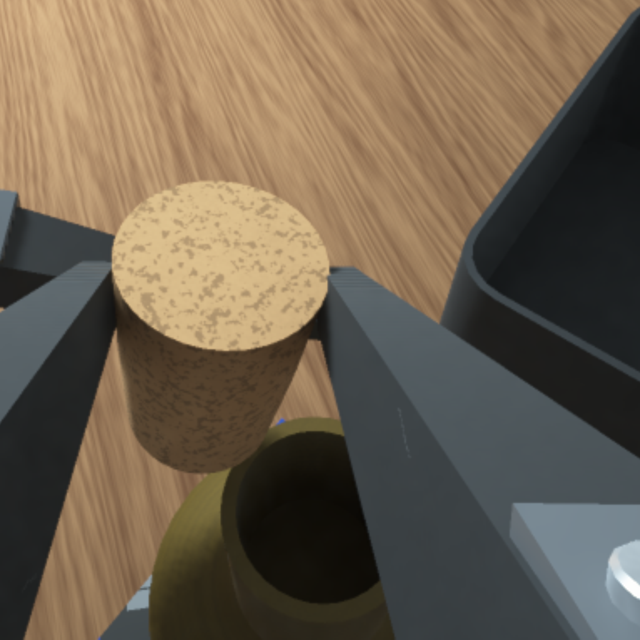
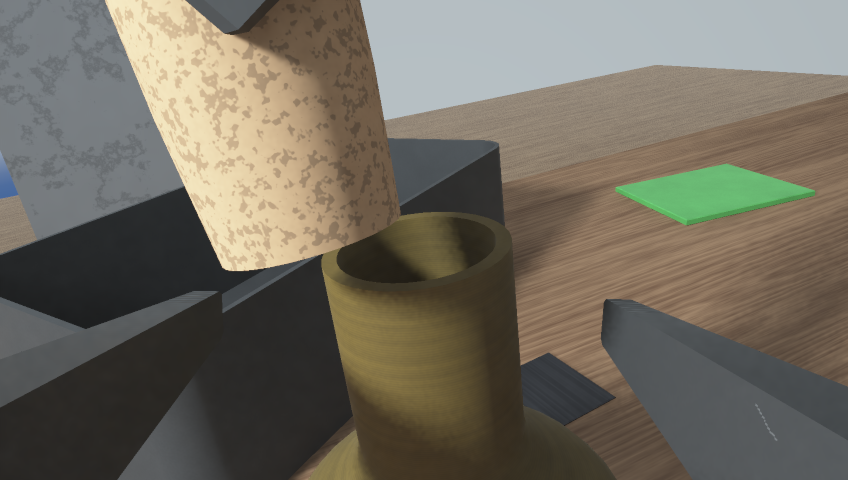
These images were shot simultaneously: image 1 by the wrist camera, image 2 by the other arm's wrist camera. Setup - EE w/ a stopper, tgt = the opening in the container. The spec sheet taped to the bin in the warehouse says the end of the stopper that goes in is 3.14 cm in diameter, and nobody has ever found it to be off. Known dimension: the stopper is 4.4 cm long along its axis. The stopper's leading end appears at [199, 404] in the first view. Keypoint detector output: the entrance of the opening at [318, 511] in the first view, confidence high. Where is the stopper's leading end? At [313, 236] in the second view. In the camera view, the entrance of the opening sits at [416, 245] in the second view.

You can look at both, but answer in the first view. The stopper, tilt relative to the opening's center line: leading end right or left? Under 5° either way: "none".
left

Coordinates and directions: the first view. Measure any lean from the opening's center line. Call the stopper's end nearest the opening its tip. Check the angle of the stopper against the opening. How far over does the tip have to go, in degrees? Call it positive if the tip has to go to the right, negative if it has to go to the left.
+9°

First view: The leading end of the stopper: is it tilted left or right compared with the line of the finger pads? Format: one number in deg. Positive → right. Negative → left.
-5

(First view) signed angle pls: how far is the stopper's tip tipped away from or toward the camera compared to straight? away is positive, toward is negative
-6°

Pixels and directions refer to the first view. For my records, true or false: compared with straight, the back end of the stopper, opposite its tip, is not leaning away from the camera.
False

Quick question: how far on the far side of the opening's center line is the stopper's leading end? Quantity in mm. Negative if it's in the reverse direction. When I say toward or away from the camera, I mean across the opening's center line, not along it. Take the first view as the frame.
17.4

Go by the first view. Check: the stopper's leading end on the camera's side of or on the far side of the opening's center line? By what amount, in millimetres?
far side, 17.4 mm

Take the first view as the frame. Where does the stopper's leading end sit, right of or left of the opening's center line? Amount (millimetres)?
left, 21.2 mm

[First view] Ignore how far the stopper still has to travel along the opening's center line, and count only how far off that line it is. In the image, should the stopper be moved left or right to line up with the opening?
Right

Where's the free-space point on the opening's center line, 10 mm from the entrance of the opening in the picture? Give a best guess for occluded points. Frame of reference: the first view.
[320, 495]

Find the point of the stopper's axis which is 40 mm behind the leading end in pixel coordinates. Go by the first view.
[219, 273]

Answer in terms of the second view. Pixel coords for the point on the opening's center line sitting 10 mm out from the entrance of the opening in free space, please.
[409, 198]

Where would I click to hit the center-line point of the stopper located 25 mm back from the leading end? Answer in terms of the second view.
[261, 71]

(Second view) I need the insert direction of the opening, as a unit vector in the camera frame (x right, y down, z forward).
[0.12, 0.92, 0.38]

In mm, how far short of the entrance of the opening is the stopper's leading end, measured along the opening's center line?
13.4 mm

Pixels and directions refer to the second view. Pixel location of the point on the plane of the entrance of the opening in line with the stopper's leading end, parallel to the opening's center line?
[329, 313]

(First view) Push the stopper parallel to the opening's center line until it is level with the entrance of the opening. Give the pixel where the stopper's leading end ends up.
[205, 431]

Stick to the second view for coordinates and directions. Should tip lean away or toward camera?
away

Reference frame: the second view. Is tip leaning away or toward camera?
toward
